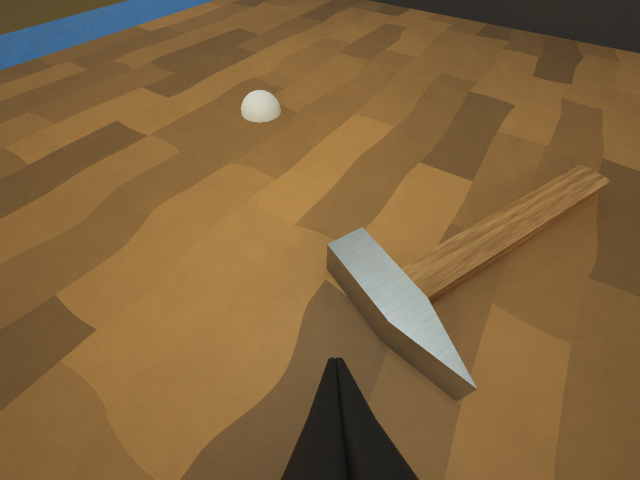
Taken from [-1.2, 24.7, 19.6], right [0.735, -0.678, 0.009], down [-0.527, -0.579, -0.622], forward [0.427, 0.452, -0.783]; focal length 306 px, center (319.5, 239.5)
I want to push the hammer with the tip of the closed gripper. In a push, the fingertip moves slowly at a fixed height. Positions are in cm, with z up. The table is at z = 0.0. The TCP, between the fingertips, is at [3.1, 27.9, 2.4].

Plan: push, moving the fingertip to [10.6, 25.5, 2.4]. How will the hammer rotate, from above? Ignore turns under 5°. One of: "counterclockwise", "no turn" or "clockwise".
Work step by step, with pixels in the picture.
The push goes from [335, 360] to [449, 305].
In the picture, it goes mostly right.
The center of mass is at [400, 287]. Projected to the push's height, it's at [403, 280].
The push's line passes below the center of mass.
Pushing right, below the center of mass, turns it counterclockwise.
Answer: counterclockwise
